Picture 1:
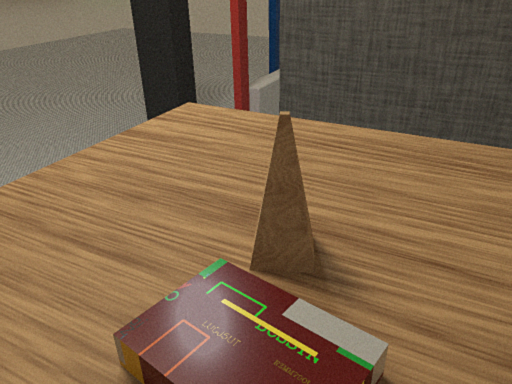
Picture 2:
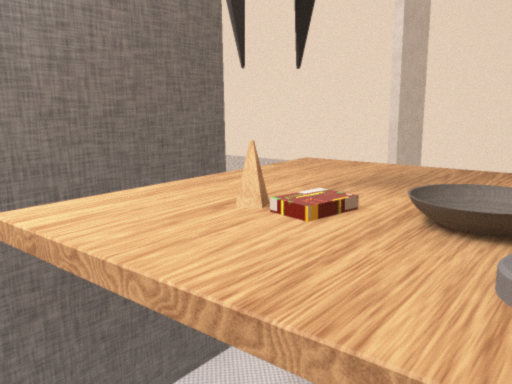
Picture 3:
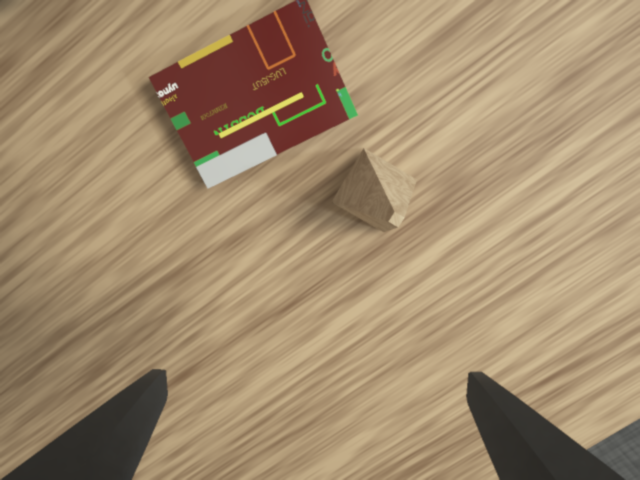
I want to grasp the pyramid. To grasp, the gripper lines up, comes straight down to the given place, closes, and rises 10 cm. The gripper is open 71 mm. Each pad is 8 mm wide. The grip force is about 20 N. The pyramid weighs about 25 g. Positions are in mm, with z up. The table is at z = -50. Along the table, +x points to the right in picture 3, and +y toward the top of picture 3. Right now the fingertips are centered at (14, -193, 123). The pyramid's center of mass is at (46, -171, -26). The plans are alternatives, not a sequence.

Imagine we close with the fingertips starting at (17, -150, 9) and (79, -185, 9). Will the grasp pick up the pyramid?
Yes

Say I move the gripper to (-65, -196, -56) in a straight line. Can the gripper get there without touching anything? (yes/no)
no

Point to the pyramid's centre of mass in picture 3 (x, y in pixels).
(378, 197)
